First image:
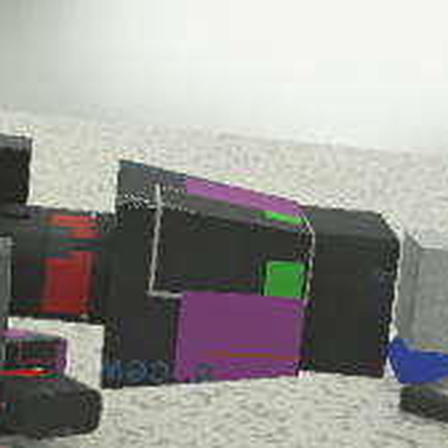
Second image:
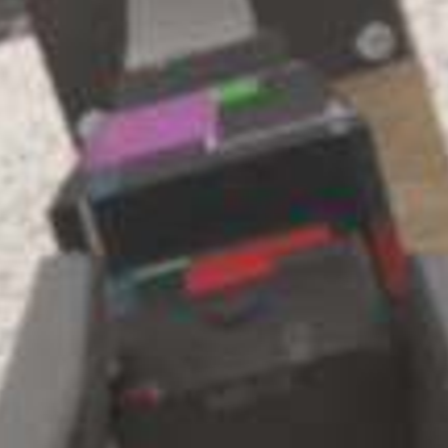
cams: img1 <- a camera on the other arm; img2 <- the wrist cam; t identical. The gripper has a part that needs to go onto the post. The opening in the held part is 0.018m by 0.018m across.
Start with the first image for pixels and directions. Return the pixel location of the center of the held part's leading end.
(381, 293)
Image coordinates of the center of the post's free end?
(406, 287)
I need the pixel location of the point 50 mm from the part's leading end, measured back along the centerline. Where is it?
(87, 265)
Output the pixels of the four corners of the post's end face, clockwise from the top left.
(404, 228), (421, 247), (409, 350), (392, 325)
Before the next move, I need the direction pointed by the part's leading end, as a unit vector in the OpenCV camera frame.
[1.00, 0.09, 0.00]
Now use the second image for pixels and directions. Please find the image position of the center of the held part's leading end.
(220, 128)
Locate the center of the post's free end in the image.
(204, 113)
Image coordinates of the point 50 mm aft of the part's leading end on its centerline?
(245, 310)
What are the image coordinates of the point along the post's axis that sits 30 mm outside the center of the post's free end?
(213, 208)
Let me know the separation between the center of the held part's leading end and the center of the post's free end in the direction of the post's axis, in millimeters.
4 mm
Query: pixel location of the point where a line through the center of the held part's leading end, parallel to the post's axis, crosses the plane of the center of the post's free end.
(219, 116)
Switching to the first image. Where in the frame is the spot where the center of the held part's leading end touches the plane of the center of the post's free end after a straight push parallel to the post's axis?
(408, 295)
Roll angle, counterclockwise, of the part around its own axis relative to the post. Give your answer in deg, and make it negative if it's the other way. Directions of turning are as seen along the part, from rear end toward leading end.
-2
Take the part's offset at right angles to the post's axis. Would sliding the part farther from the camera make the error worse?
No
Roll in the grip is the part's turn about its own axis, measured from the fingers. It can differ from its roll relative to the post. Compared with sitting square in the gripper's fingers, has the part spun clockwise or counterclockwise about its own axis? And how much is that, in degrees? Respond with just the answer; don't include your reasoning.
counterclockwise, 15°
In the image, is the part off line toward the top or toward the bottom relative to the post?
Toward the bottom
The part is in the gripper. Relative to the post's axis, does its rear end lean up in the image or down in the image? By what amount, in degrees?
0°
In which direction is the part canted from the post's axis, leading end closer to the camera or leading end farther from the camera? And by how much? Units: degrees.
0°
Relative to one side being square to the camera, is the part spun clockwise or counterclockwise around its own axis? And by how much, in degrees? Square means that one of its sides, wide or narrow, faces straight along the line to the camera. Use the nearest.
clockwise, 14°
